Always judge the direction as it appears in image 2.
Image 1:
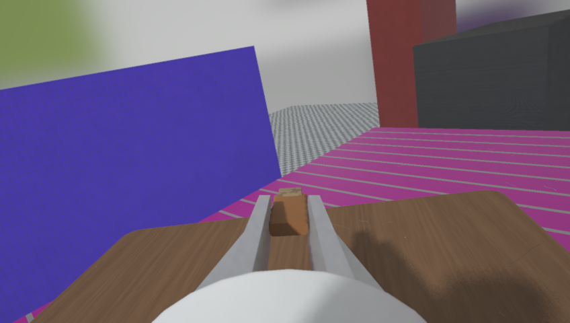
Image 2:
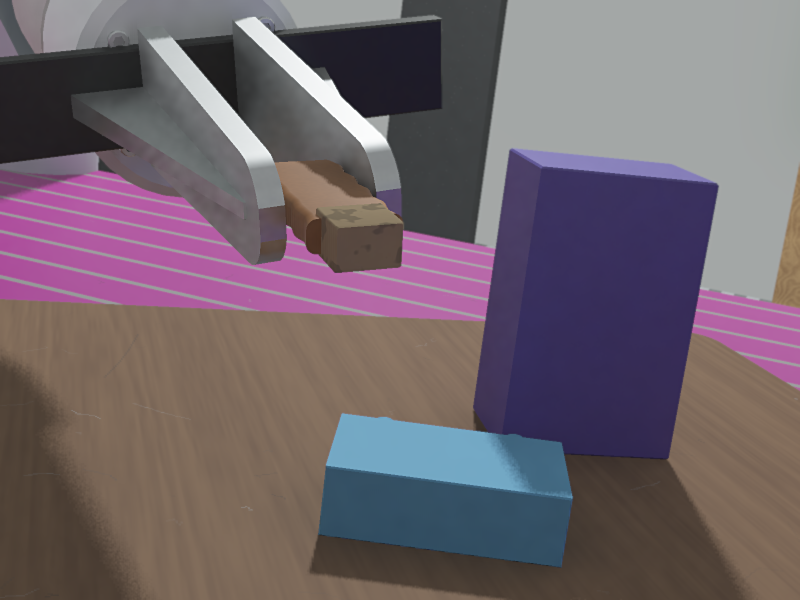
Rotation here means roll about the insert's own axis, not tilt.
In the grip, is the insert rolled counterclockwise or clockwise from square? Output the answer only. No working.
clockwise
